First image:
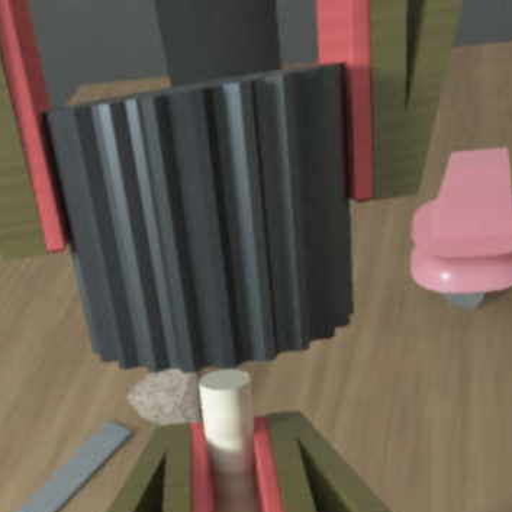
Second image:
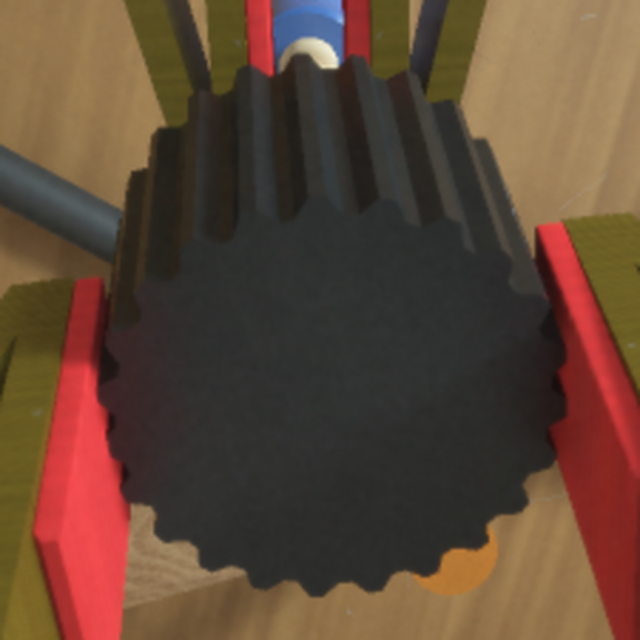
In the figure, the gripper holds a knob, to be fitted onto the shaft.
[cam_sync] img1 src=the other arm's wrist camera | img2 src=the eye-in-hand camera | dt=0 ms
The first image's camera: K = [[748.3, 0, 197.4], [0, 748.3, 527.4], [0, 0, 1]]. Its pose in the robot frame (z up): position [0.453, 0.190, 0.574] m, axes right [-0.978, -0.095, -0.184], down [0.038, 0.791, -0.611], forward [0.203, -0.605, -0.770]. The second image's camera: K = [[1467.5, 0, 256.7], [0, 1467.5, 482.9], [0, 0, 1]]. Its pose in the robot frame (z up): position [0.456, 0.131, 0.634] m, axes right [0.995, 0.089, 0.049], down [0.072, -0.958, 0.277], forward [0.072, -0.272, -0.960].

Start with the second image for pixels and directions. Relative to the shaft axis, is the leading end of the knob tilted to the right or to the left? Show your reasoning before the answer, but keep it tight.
Leading end at [314, 244]
20 mm back along its center line: [329, 382]
If it were straight, that would be at [320, 369]
The difference has a component of 8.8 px to the right
At about 15.27 px/mm, that's 8.8 / 15.27 = 0.6 mm
Its tail end leans asin(0.6 / 20) = 2° that way, so its leading end points to the left
=> left

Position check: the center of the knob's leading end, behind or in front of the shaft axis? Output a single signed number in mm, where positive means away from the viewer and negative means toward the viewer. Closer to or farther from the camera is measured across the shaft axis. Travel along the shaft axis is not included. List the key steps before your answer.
The second image: leading end at [314, 244], shaft at [316, 234]
The first image: leading end at [220, 324], shaft at [224, 379]
Let g be the gap along the axis, d the offset away from the second image's camera, and s the offset to the right in the second image
s ≈ -0.2 mm
In the second image it looks 0.7 mm out along the axis: 0.4 g + 0.92 d = 0.7
In the first image it looks 6.2 mm out along the axis: 0.92 g + 0.4 d = 6.2
Solving: g = 7.9 mm, d = -2.7 mm
=> -2.7

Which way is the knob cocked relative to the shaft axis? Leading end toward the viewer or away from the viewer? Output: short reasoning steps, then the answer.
If it were straight, the knob would be seen about 24° from end-on
It's seen about 27° from end-on
Its tail end leans 27 - 24 = 3° away from the viewer, so its leading end points toward the viewer
=> toward
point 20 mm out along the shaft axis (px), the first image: [207, 209]
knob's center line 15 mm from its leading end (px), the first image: [202, 184]
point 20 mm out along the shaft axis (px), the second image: [321, 348]
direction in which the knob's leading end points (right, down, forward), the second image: [-0.02, -0.58, 0.81]
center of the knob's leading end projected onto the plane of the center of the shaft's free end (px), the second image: [313, 205]
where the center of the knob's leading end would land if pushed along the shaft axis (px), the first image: [226, 388]
